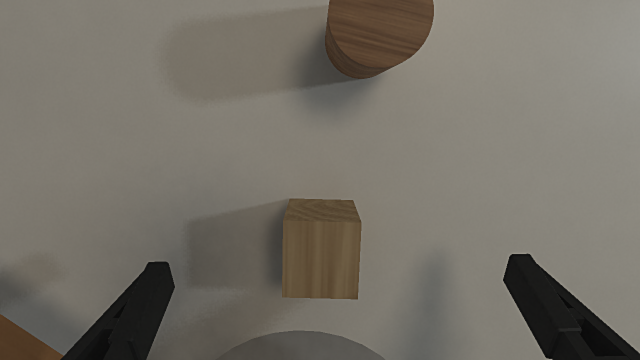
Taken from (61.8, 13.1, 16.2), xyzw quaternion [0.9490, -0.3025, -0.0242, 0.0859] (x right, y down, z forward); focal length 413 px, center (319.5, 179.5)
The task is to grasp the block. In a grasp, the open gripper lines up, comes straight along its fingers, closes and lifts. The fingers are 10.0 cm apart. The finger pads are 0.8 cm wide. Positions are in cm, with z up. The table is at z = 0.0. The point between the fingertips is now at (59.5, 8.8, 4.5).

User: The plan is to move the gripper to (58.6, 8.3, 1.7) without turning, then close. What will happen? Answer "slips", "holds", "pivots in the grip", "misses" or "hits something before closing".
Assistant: holds

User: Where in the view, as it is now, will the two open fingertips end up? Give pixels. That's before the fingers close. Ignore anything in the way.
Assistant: (187, 267) and (456, 261)
